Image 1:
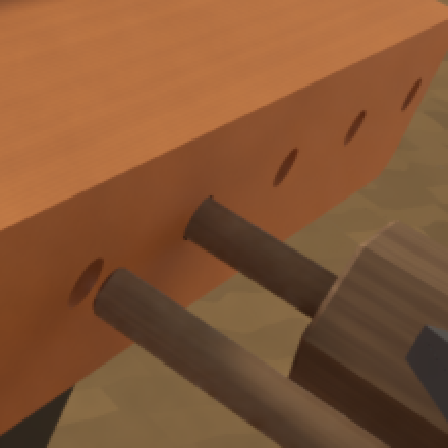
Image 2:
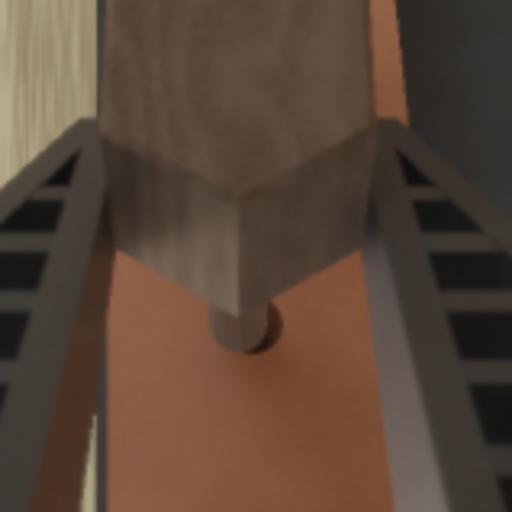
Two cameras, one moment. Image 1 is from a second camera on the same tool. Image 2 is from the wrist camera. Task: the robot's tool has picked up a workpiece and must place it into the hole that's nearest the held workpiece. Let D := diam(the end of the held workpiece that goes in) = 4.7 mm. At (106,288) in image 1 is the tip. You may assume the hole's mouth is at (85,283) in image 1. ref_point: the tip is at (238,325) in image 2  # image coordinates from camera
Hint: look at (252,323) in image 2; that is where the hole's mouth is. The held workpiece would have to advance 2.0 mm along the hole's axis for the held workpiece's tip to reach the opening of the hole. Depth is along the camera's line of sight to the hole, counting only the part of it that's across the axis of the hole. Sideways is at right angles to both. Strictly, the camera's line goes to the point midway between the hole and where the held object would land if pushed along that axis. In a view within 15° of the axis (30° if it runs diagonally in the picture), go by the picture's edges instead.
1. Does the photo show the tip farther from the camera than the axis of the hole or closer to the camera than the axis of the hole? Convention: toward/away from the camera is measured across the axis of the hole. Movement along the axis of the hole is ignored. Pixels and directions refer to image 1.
Closer
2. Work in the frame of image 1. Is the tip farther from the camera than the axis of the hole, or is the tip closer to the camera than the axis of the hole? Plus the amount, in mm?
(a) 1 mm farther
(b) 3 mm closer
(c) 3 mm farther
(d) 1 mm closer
d
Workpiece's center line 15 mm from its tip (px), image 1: (272,403)
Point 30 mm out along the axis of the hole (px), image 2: (254,167)
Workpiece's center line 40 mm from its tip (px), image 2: (238,99)
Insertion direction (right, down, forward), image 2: [0.00, 0.60, 0.80]
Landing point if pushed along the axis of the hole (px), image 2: (238,334)
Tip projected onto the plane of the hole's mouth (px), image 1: (86,274)
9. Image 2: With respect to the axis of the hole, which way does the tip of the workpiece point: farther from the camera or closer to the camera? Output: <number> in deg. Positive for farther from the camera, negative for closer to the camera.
0
